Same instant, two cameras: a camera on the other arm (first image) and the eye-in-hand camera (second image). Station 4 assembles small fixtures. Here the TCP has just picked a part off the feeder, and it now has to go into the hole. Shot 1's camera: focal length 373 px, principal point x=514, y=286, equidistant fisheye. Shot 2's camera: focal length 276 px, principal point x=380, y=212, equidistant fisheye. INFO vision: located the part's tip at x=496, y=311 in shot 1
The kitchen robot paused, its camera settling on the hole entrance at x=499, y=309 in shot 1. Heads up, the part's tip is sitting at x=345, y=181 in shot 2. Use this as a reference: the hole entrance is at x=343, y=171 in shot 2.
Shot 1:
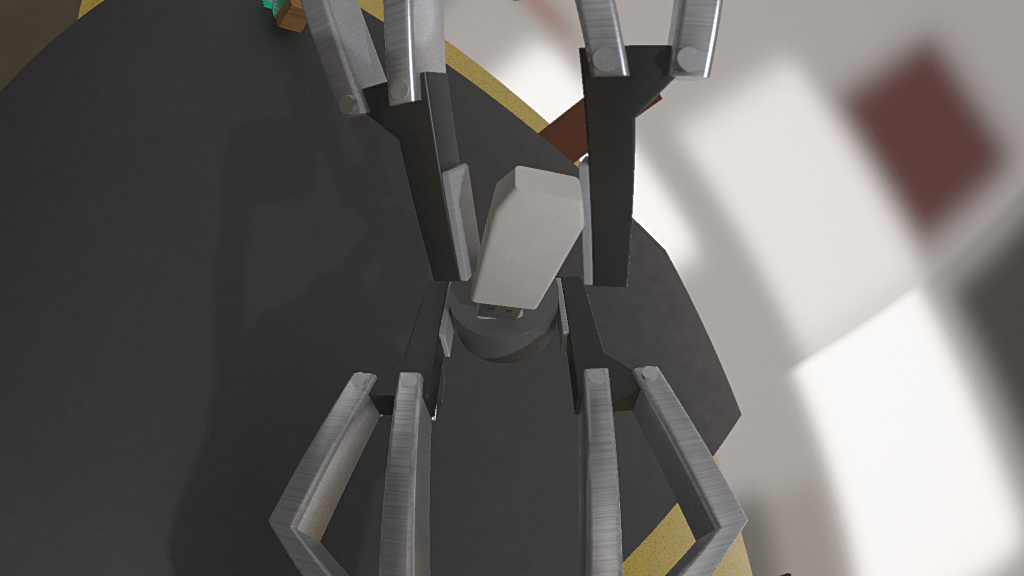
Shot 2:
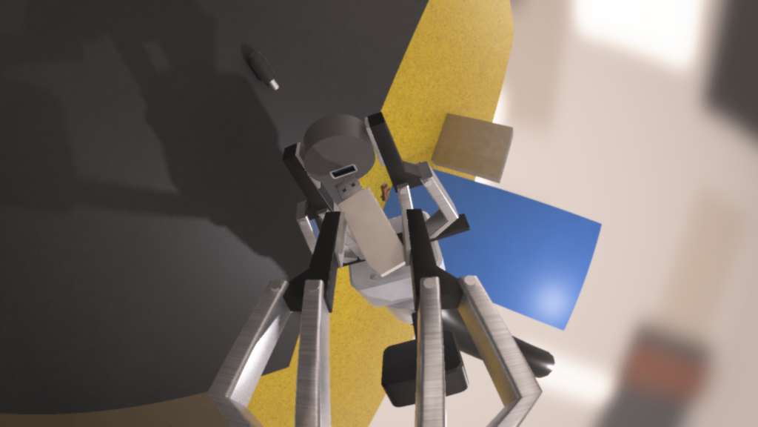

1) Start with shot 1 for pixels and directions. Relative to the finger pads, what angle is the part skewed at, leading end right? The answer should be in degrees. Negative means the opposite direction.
-26
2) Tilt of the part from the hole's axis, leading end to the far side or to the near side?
Far side
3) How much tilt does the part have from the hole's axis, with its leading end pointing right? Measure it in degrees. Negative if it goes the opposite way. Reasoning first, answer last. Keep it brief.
Leading end at x=496, y=311
50 mm back along its center line: x=544, y=193
If it were straight, that would be at x=479, y=165
The difference has a component of 59.7 px right
At about 5.01 px/mm, that's 59.7 / 5.01 = 11.9 mm
Its back end leans asin(11.9 / 50) = 14° that way, so its leading end points left
So: -14
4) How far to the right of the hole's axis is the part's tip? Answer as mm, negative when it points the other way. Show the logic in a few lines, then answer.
Leading end at x=496, y=311, hole at x=499, y=309
Gap along the axis ≈ 3.7 mm
Pushed straight in, it lands at x=497, y=319
Its miss has a component of 3.5 px left
Scale that way ≈ 3.21 px/mm
Offset = 3.5 / 3.21 = 1.1 mm
So: -1.1
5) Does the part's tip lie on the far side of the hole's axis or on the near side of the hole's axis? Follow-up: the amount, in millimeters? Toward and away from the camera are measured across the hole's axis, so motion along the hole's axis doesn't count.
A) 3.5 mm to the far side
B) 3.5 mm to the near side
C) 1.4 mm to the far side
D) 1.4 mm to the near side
B
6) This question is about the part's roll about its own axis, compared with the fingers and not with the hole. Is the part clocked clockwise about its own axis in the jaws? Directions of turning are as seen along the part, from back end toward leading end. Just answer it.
No
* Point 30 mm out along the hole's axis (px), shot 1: x=492, y=238
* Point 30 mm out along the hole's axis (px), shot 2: x=350, y=220
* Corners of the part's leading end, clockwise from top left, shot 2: x=334, y=185, x=354, y=173, x=356, y=177, x=337, y=188
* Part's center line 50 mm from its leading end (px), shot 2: x=390, y=263
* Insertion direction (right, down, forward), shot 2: [-0.19, -0.84, 0.50]
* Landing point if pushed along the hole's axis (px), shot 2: x=344, y=175
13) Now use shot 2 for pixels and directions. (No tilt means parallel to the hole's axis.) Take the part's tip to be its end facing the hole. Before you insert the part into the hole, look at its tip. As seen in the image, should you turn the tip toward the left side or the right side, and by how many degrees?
The right side, 17 degrees
